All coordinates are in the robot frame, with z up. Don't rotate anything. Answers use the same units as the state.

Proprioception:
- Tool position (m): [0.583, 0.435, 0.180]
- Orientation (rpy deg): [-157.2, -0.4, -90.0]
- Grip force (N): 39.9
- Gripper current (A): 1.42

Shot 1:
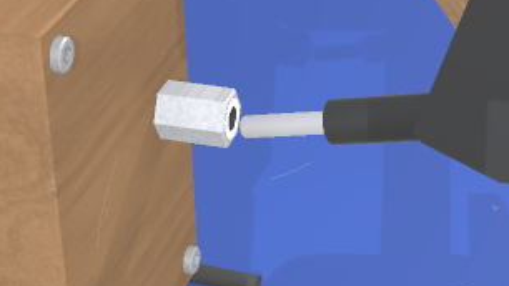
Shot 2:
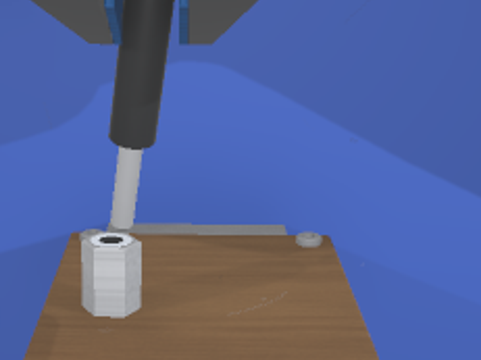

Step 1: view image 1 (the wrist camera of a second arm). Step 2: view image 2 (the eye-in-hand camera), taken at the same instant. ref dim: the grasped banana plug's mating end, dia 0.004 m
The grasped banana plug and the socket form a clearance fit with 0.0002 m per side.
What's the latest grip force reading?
39.9 N
